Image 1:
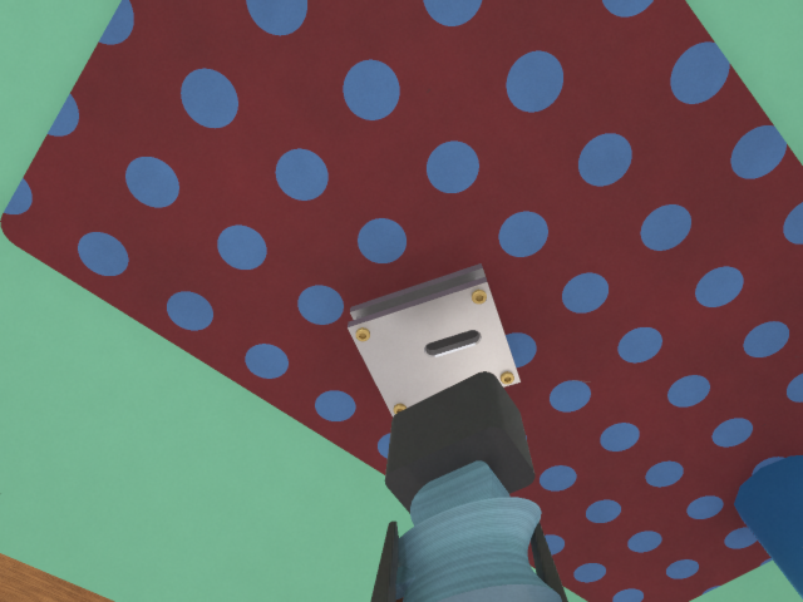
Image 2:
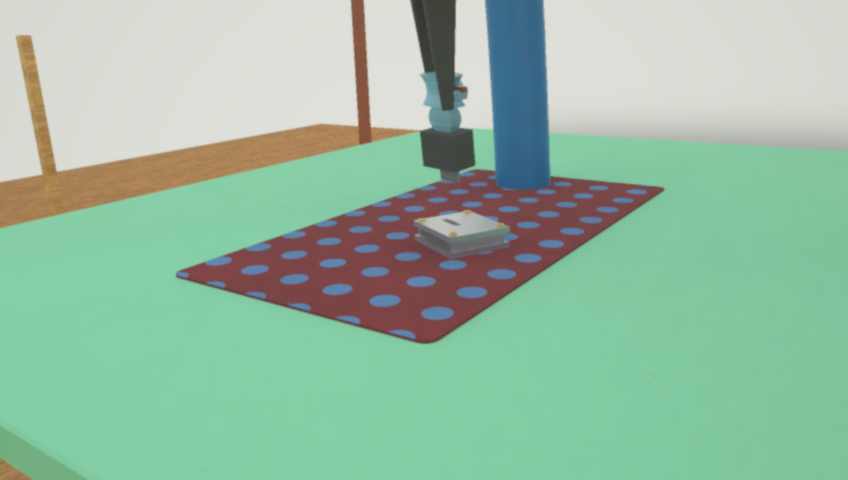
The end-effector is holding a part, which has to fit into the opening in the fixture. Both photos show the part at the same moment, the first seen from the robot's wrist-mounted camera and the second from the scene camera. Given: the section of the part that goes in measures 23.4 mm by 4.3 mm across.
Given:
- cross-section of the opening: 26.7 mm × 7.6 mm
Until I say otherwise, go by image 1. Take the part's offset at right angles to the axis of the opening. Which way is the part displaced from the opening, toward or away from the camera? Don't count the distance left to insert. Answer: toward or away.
toward
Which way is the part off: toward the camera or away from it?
Toward the camera, 1.3 mm.
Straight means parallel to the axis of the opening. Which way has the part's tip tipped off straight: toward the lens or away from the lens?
Away from the lens, by 5°.
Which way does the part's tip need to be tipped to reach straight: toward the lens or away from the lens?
Toward the lens, by 5°.
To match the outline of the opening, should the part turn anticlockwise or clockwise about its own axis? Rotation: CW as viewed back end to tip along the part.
clockwise
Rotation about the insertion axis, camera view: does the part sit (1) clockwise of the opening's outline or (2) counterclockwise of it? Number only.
2
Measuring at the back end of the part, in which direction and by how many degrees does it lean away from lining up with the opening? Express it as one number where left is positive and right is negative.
+3°
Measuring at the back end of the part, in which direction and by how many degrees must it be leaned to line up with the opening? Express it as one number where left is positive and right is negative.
-3°
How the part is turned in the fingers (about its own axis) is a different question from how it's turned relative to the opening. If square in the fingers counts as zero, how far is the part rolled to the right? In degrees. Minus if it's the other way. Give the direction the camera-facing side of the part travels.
-28
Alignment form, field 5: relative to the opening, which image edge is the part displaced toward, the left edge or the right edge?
Left edge
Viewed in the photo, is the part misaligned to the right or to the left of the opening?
Left
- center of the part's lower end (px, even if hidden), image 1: (454, 397)
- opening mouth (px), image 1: (452, 343)
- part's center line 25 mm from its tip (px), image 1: (456, 438)
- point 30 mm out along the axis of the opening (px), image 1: (459, 384)
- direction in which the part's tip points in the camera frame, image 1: [0.06, -0.43, 0.90]
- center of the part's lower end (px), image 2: (450, 180)
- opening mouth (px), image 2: (451, 221)
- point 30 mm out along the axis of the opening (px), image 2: (450, 189)
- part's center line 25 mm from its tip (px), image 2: (448, 153)
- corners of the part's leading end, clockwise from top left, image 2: (440, 179), (443, 178), (460, 181), (457, 182)
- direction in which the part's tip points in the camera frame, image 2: [0.10, 0.93, 0.36]
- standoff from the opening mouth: 39.2 mm
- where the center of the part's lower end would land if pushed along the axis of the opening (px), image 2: (451, 222)
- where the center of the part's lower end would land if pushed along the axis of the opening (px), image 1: (446, 342)
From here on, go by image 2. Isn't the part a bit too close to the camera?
Yes
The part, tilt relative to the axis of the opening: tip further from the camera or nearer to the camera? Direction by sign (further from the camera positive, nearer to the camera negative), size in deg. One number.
5
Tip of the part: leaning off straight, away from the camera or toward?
Away
